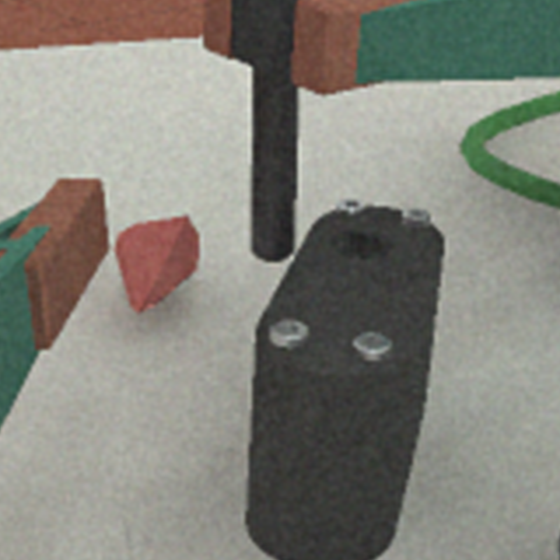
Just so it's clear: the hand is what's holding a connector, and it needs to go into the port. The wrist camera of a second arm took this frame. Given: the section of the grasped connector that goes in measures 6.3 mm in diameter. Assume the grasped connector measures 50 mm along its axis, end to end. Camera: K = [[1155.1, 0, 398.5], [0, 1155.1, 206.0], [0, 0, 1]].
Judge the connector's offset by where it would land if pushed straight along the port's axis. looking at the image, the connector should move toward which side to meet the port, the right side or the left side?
the right side

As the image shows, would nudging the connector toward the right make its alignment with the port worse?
No

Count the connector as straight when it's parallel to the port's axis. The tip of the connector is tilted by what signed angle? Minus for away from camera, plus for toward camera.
-3°

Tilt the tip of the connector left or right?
Left

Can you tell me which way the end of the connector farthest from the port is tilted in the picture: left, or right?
Left

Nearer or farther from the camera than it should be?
nearer

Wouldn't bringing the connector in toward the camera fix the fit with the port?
No
